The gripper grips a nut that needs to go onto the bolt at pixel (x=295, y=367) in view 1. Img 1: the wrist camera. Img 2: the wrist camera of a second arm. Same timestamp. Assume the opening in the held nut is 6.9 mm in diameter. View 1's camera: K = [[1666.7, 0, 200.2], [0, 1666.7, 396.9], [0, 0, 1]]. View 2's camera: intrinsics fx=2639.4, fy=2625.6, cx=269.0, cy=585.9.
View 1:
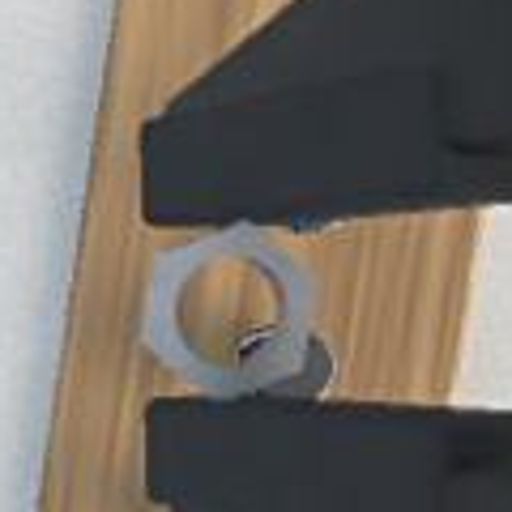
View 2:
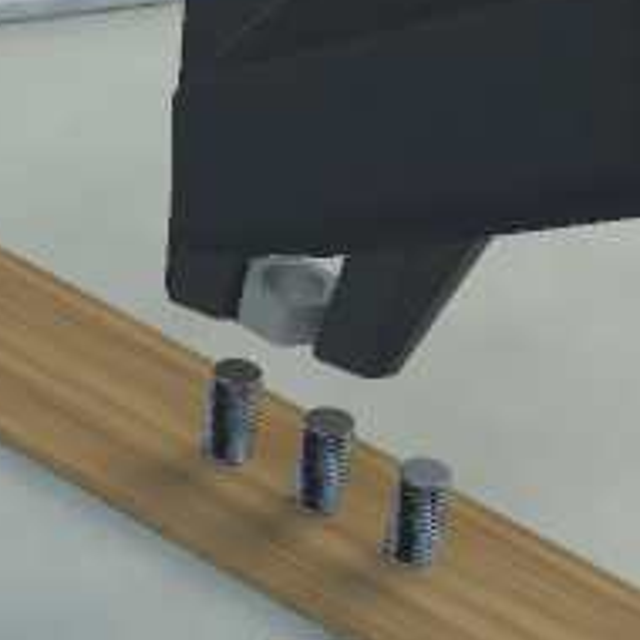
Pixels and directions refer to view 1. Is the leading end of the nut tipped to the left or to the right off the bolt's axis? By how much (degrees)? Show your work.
Leading end at (221, 309)
10 mm back along its center line: (242, 315)
If it were straight, that would be at (242, 309)
The difference has a component of 0.0 px to the right
At about 17.35 px/mm, that's 0.0 / 17.35 = 0.0 mm
Its back end leans asin(0.0 / 10) = 0° that way
=> 0°

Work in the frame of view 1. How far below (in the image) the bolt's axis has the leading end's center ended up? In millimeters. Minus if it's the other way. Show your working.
Leading end at (221, 309), bolt at (295, 367)
Gap along the axis ≈ 14.1 mm
Pushed straight on, it lands at (198, 310)
Its miss has a component of 57.4 px toward the top of the picture
Scale that way ≈ 13.93 px/mm
Offset = 57.4 / 13.93 = 4.1 mm
=> -4.1

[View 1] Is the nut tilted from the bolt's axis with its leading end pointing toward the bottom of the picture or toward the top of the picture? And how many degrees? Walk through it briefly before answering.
Leading end at (221, 309)
10 mm back along its center line: (242, 315)
If it were straight, that would be at (242, 309)
The difference has a component of 6.2 px toward the bottom of the picture
At about 17.52 px/mm, that's 6.2 / 17.52 = 0.4 mm
Its back end leans asin(0.4 / 10) = 2° that way, so its leading end points toward the top of the picture
=> Up, 2°
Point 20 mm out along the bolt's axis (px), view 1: (349, 378)
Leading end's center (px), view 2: (285, 322)
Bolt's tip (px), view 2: (330, 420)
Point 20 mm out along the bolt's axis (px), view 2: (358, 262)
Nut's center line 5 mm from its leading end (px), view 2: (293, 282)
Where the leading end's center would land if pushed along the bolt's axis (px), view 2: (267, 433)

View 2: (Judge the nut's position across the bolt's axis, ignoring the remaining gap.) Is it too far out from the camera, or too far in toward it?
Too far in toward the camera, 4.8 mm.
